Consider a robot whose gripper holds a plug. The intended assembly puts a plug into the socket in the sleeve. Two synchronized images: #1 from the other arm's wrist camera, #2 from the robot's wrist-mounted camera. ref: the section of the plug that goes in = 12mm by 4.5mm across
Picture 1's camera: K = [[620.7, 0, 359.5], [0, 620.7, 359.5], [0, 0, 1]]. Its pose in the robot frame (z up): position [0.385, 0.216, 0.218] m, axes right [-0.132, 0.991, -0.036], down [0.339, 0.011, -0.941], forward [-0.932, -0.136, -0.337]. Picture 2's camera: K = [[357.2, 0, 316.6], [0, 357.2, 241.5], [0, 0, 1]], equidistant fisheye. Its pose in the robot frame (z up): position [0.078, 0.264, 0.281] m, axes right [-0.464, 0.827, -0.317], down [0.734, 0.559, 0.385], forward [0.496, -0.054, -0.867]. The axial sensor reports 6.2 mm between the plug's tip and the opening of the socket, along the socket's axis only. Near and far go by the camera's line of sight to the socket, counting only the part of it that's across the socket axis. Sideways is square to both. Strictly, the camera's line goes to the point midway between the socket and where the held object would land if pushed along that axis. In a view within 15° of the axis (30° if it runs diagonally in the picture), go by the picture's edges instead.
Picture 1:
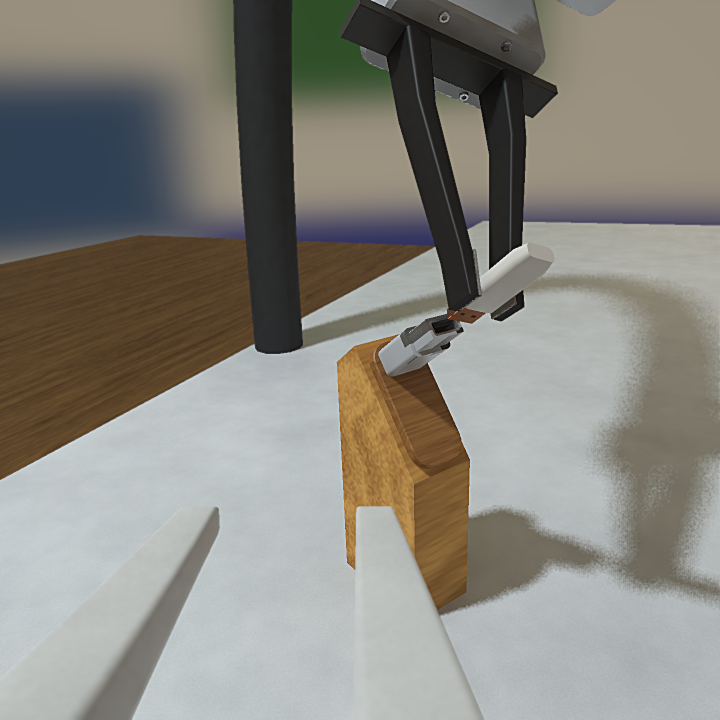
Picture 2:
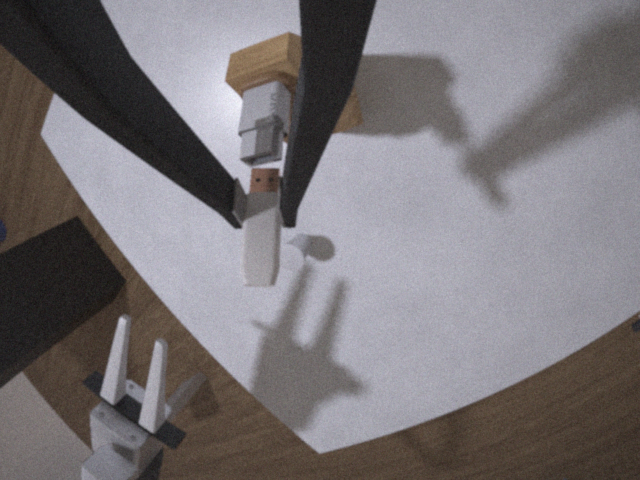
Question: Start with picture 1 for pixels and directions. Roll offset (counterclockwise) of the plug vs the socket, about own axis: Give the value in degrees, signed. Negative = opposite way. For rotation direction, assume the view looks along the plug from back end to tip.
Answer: -23
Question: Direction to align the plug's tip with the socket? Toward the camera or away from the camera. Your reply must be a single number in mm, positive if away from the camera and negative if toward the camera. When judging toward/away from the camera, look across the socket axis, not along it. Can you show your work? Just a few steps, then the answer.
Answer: Picture 1: tip at [459, 316], socket at [444, 325]
Picture 2: tip at [266, 170], socket at [260, 159]
Let g be the gap along the axis, d the offset away from picture 1's camera, and s the offset downward in picture 1
s ≈ 0.7 mm
In picture 1 it looks 6.7 mm out along the axis: 0.69 g + 0.73 d = 6.7
In picture 2 it looks 4.4 mm out along the axis: 0.88 g - 0.37 d + 0.31 s = 4.4
Solving: g = 6.2 mm, d = 3.4 mm
So: -3.4
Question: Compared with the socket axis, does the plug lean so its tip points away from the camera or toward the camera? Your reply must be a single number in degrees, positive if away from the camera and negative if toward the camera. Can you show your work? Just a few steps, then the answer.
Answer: If it were straight, the plug would be seen about 45° from end-on
It's seen about 46° from end-on
Its back end leans 46 - 45 = 1° away from the camera, so its tip points toward the camera
So: -1
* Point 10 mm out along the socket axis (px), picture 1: [458, 314]
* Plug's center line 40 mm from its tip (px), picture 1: [523, 266]
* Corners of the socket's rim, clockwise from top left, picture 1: [430, 323], [453, 317], [458, 328], [435, 334]
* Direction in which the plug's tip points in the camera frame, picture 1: [-0.44, 0.39, 0.81]
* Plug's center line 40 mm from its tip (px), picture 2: [260, 262]
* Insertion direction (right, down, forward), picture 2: [0.01, -0.96, 0.28]
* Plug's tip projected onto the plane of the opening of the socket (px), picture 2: [267, 157]
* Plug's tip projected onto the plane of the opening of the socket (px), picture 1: [450, 323]
